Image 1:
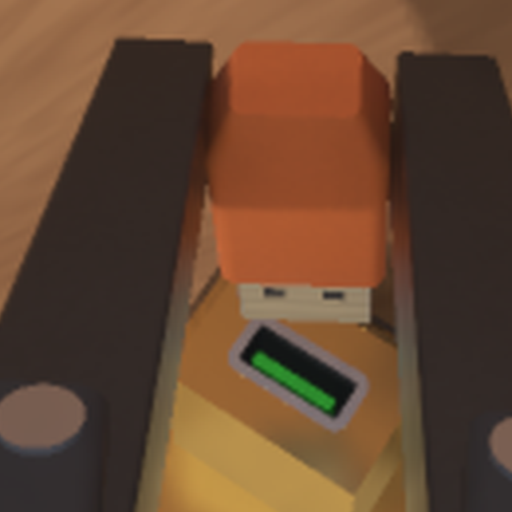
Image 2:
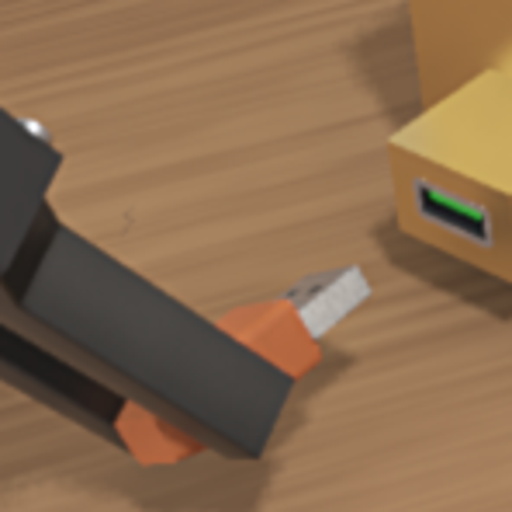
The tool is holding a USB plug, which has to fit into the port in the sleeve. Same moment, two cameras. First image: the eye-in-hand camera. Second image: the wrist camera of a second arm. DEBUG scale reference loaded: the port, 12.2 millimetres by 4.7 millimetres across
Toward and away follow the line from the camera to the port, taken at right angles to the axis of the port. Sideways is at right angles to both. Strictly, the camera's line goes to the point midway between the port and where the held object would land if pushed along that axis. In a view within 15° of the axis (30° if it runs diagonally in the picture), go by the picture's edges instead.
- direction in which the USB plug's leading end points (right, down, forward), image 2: [0.61, -0.53, 0.59]
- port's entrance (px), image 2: (452, 212)
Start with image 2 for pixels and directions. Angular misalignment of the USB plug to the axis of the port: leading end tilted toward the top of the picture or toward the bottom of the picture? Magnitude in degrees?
2.6° up
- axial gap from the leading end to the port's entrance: 22 mm
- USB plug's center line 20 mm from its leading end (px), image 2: (237, 366)
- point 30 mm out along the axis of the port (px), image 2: (300, 324)
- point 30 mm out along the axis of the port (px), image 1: (305, 245)
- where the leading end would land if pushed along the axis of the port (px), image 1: (301, 383)
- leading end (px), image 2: (339, 283)
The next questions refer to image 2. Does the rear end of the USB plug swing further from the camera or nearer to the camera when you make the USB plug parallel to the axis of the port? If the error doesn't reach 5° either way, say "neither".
neither
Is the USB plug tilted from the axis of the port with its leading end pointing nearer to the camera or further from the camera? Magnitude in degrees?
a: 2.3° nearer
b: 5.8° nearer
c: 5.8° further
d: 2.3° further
d
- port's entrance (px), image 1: (297, 371)
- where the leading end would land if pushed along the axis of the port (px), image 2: (446, 204)
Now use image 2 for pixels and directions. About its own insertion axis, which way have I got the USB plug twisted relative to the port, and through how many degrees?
Counterclockwise, through 29.7 degrees.
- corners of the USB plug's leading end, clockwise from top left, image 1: (244, 275), (371, 279), (371, 324), (241, 319)
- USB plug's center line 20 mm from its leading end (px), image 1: (301, 191)
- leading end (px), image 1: (307, 299)
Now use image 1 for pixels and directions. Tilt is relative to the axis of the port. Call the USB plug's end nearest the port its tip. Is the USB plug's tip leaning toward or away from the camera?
It's leaning toward the camera.
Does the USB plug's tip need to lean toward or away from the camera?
It needs to lean away from the camera.
